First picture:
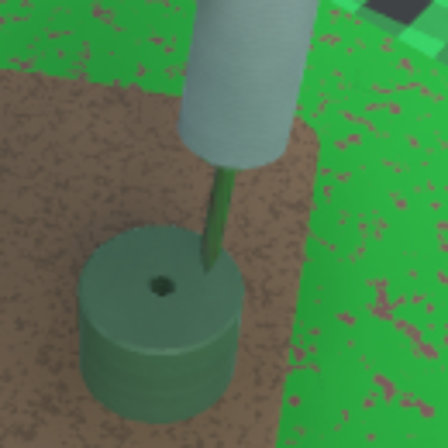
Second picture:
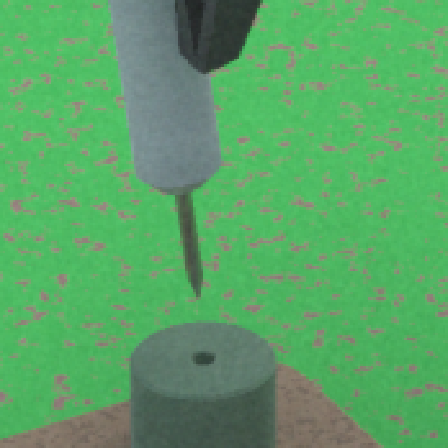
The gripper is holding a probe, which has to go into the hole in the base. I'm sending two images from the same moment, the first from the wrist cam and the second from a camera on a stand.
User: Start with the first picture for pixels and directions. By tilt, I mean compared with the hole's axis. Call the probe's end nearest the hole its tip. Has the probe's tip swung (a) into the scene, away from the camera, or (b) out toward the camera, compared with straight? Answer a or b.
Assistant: b

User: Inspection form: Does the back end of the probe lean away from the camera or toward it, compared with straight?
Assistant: The back end leans 6° away from the camera.

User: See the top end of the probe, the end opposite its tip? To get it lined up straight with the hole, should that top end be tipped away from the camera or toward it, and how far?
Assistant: Toward the camera, 6 degrees.

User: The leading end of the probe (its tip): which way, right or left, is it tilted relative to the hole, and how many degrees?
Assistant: Left, 4°

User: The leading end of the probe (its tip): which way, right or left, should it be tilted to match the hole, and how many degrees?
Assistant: Right, 4°

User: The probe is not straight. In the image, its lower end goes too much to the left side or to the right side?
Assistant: left

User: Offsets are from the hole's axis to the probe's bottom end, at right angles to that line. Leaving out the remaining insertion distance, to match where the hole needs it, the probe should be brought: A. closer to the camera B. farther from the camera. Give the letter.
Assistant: B

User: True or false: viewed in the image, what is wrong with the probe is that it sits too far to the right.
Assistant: True

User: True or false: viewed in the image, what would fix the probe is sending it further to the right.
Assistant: False

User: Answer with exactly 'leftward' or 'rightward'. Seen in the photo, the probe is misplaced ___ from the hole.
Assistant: rightward
